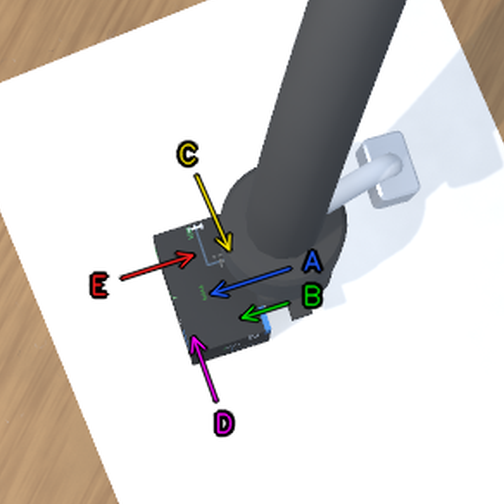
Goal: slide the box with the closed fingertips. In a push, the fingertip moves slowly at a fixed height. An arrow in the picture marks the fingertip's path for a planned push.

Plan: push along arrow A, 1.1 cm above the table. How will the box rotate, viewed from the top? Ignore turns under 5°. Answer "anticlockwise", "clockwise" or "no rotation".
no rotation
